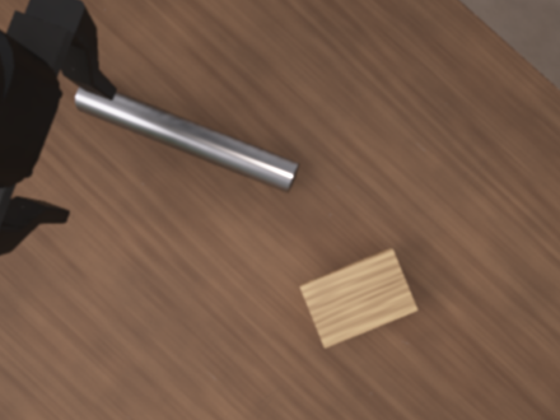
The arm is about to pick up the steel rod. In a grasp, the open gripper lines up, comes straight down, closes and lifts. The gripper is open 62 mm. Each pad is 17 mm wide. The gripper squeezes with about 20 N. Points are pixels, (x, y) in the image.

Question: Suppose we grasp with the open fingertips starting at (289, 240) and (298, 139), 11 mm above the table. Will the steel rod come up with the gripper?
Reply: No.
